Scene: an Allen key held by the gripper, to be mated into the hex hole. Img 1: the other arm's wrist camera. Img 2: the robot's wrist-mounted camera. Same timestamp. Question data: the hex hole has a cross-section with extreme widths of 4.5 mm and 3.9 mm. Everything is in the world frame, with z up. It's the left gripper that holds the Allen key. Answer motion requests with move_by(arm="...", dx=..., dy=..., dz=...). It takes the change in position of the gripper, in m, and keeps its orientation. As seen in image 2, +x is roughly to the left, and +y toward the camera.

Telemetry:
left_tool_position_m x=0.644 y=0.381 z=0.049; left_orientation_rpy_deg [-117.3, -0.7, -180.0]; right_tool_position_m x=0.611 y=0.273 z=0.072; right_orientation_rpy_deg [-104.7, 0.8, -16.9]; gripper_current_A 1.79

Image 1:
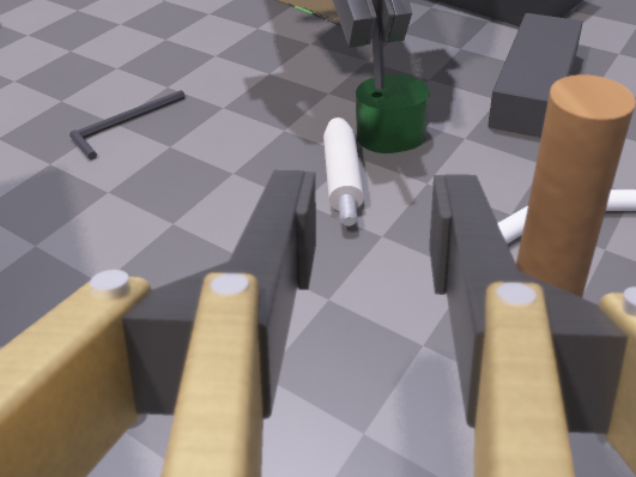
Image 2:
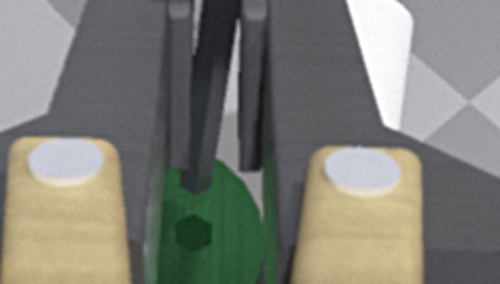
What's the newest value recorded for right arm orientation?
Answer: [-104.7, 0.8, -16.9]

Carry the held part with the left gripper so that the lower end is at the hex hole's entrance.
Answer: move_by(arm="left", dx=0.000, dy=0.003, dz=-0.005)

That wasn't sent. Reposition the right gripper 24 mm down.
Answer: move_by(arm="right", dx=0.000, dy=0.000, dz=-0.024)
